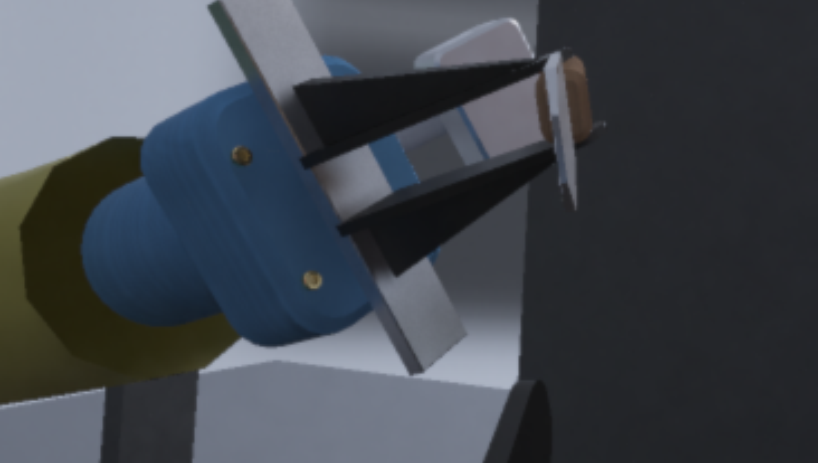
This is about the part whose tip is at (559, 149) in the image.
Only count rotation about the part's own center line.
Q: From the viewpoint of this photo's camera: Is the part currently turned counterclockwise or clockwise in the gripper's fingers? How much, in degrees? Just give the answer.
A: clockwise, 17°
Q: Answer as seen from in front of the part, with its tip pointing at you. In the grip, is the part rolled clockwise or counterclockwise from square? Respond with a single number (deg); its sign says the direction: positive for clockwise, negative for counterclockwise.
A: 17
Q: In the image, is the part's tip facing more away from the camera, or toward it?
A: toward
